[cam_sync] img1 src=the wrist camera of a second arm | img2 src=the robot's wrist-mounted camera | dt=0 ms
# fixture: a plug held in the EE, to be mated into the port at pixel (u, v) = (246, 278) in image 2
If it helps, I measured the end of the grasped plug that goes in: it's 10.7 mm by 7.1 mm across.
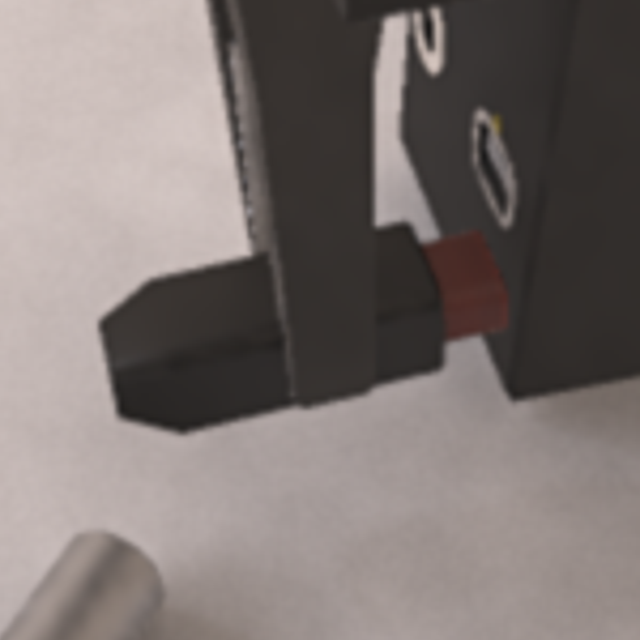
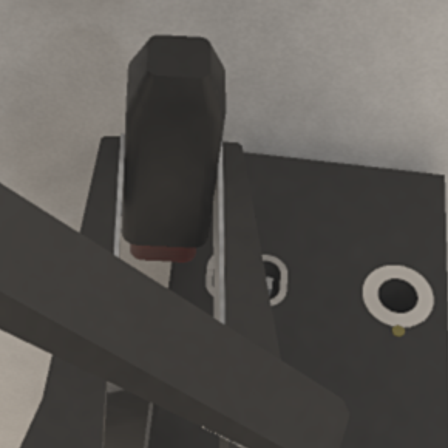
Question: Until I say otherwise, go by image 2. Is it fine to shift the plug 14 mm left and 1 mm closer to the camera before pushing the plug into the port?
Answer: No. That move goes the wrong way. Tilt the plug's rear end 5° closer to the camera, pivoting on its tip. Roll it 5° clockwise, as seen from its rear end. Shift the plug 14 mm right and 1 mm closer to the camera. Then slide it straight in.
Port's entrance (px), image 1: [493, 167]
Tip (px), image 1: [492, 278]
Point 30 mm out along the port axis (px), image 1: [229, 211]
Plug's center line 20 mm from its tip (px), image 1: [308, 322]
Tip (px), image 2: [162, 244]
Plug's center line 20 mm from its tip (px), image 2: [170, 162]
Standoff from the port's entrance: 5 mm
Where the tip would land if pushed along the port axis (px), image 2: [161, 259]
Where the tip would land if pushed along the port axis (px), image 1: [534, 270]
